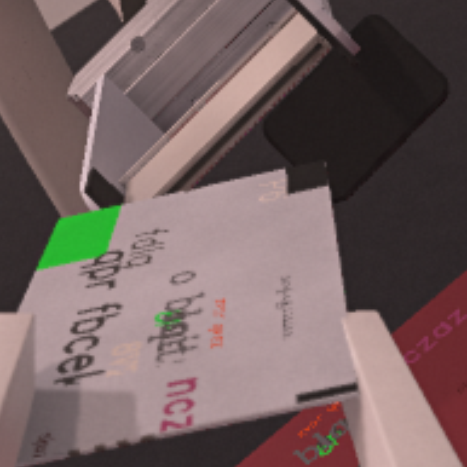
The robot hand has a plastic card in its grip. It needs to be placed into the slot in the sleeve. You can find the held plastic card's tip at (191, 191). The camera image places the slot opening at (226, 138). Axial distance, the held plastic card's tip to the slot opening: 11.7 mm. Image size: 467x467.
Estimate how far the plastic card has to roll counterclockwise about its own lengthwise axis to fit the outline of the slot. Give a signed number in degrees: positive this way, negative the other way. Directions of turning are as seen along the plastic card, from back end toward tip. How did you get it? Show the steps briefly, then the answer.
Across its tip, its midline runs from (66, 219) to (318, 162)
Matched to the slot, that would run from (100, 277) to (284, 103)
So it's rolled about 31° clockwise
Answer: 31
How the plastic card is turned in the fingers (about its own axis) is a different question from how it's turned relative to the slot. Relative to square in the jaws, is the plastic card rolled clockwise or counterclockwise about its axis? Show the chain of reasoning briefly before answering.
Across its tip, its midline runs from (66, 219) to (318, 162)
Square in the fingers, that would run from (62, 188) to (322, 193)
So it's rolled about 14° counterclockwise
Answer: counterclockwise
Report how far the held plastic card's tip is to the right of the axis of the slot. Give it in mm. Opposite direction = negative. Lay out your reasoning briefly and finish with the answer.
Tip at (191, 191), slot at (226, 138)
Gap along the axis ≈ 11.7 mm
Pushed straight in, it lands at (190, 175)
Its miss has a component of 35.8 px left
Scale that way ≈ 4.84 px/mm
Offset = 35.8 / 4.84 = 7.4 mm
Answer: -7.4
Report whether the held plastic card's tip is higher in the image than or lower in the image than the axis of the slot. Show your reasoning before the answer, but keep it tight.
Tip at (191, 191), slot at (226, 138)
Gap along the axis ≈ 11.7 mm
Pushed straight in, it lands at (190, 175)
Its miss has a component of 37.0 px toward the bottom of the picture
Scale that way ≈ 4.81 px/mm
Offset = 37.0 / 4.81 = 7.7 mm
Answer: lower
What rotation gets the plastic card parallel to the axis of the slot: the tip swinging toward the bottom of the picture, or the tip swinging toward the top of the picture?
down
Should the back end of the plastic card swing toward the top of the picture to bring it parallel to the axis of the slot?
yes
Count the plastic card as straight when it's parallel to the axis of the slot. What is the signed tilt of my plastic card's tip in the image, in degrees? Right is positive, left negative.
4°
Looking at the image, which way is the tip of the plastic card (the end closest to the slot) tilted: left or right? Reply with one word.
right
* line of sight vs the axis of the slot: 13 degrees
